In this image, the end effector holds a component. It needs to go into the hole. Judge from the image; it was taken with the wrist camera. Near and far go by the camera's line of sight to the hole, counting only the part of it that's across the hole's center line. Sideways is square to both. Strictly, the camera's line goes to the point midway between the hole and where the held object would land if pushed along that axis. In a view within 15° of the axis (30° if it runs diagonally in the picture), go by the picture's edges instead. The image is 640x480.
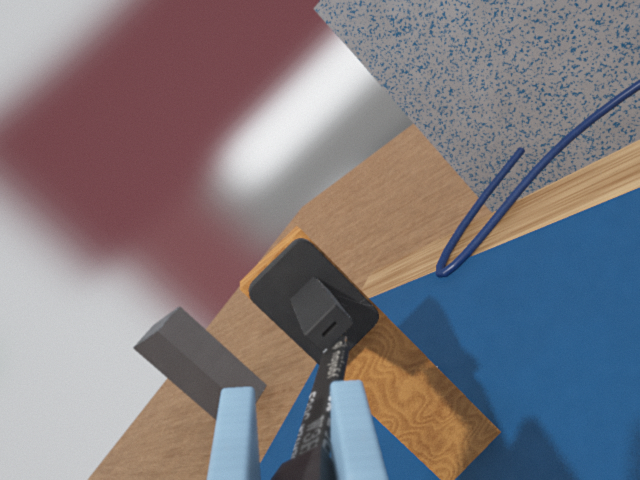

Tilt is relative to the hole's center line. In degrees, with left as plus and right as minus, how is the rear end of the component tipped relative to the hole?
+18°
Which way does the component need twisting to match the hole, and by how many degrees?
Counterclockwise, 10°
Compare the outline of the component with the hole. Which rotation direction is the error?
Clockwise
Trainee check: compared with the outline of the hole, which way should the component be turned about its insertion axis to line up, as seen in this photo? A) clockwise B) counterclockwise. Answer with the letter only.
B
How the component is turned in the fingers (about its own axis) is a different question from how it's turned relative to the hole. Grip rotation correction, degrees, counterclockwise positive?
-32°
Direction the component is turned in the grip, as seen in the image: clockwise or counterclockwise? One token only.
counterclockwise
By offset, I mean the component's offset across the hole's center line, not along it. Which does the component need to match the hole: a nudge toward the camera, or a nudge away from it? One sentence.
It needs a nudge toward the camera.
